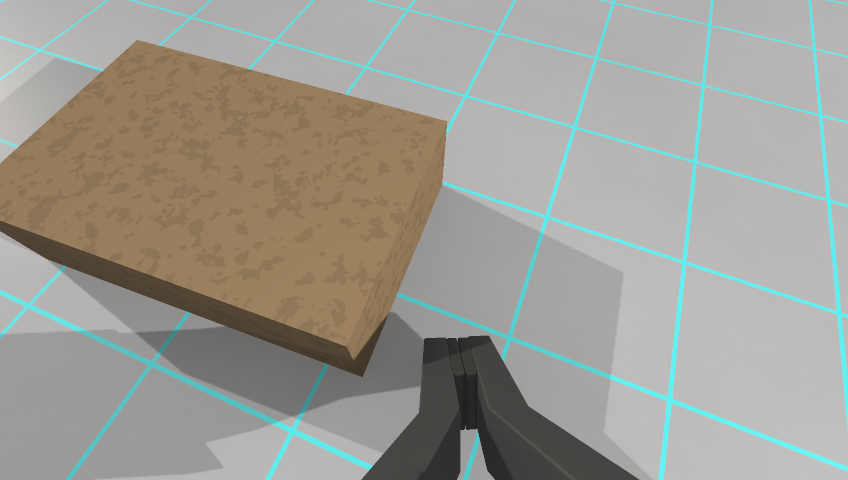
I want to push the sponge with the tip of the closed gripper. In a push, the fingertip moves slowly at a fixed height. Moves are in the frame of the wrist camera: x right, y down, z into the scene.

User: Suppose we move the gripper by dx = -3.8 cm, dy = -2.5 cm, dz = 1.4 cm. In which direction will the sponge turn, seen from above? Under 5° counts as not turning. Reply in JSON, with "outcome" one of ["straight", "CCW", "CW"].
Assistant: {"outcome": "straight"}

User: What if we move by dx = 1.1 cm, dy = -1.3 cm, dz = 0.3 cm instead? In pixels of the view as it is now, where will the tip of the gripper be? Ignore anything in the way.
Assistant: (504, 304)

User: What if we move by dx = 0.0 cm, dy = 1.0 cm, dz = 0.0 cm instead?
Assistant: (457, 408)

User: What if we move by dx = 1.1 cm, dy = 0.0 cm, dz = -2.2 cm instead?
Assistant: (528, 399)
